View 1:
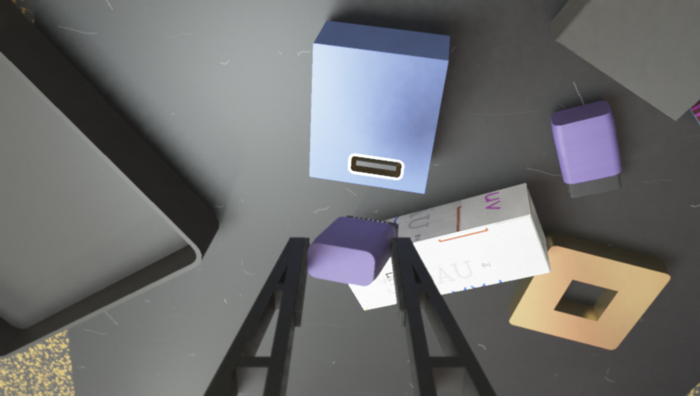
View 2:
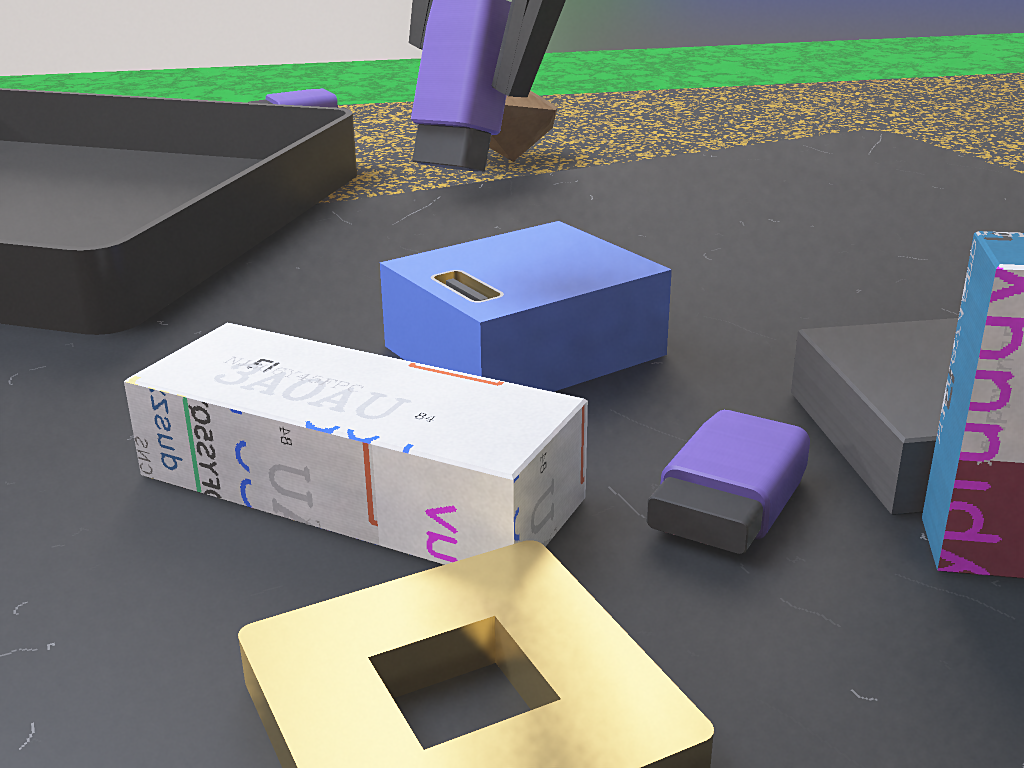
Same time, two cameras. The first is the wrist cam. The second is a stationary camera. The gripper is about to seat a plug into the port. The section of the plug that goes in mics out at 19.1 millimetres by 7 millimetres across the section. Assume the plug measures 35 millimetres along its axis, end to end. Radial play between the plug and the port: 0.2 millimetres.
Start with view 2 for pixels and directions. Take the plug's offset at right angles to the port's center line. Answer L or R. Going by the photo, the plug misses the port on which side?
L
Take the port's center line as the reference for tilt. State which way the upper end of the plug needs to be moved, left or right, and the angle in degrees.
Left, 12 degrees
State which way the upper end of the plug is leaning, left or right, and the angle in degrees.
Right, 12 degrees
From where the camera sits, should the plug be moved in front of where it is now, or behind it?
behind
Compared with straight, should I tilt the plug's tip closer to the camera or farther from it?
Farther from the camera.
